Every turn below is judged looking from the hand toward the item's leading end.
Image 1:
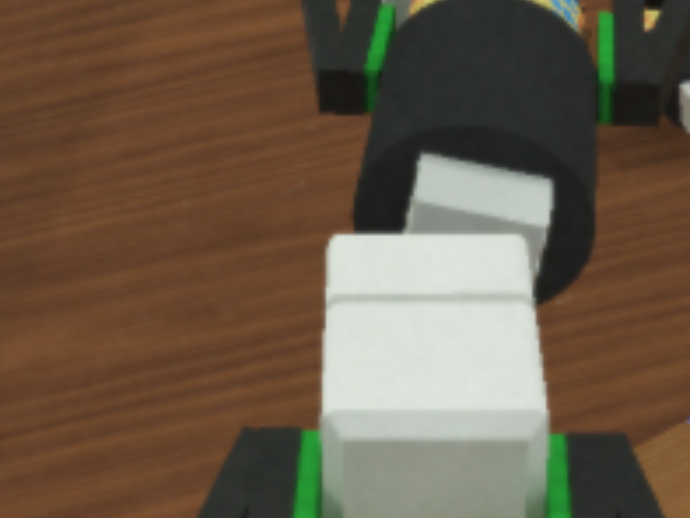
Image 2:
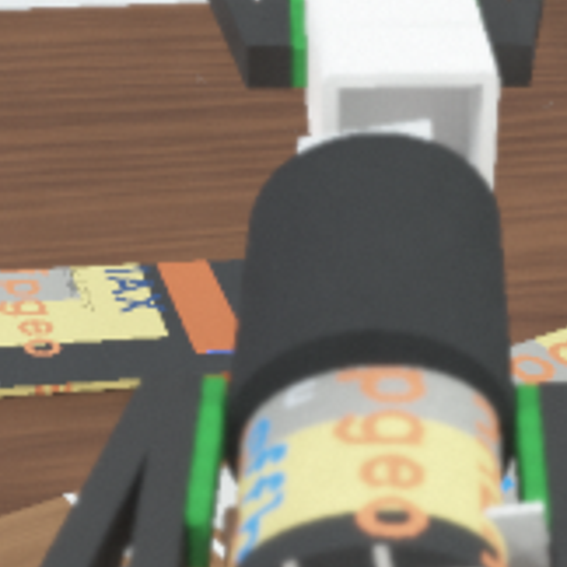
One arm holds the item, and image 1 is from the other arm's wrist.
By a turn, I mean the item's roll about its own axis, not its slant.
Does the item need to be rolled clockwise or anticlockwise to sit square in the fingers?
clockwise
